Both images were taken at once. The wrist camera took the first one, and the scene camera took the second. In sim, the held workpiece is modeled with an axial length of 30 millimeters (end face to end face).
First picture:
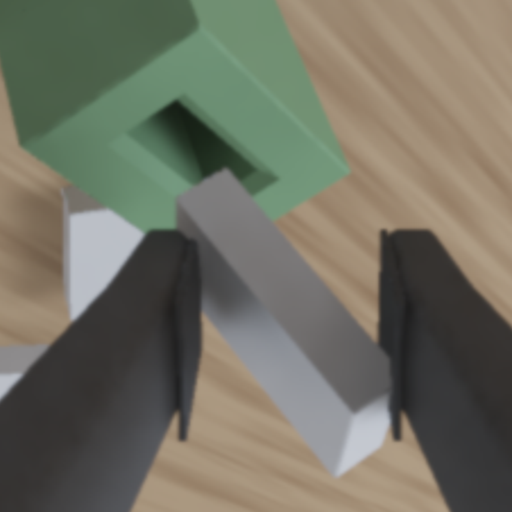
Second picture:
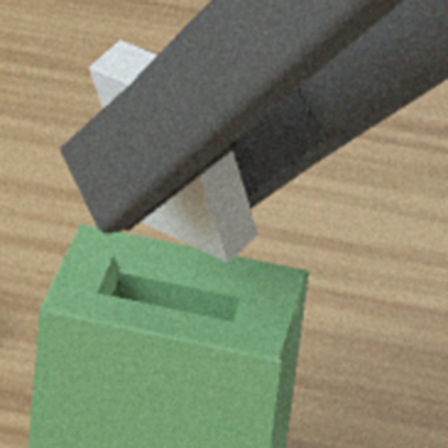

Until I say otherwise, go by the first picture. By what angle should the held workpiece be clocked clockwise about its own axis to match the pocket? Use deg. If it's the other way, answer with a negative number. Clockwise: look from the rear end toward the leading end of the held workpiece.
-31.7
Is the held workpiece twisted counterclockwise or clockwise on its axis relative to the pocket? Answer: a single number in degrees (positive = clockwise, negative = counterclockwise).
31.7
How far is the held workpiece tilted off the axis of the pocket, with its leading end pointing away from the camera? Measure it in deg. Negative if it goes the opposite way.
-10.8
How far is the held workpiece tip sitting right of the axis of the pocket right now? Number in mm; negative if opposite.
-2
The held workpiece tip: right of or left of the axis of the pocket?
Left
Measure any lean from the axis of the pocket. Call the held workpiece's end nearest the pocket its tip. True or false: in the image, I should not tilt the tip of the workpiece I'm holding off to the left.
True
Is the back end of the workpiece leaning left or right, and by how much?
Right, 18.8°
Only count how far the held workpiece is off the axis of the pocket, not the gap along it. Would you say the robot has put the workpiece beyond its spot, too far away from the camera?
No
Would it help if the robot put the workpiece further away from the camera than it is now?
Yes
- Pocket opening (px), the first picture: [198, 162]
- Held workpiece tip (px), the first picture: [199, 224]
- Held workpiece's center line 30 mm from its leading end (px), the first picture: [367, 429]
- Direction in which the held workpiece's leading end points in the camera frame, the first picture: [-0.60, -0.70, 0.38]
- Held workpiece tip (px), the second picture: [199, 229]
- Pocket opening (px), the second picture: [176, 288]
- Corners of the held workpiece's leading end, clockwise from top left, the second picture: [142, 223], [172, 195], [258, 235], [228, 264]
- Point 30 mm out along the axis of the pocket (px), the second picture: [195, 110]
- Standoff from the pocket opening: 10 mm
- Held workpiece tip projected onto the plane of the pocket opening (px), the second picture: [193, 286]
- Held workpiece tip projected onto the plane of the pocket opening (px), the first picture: [177, 160]
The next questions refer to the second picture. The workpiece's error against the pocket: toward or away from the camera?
Away
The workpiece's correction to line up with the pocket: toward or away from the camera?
Toward
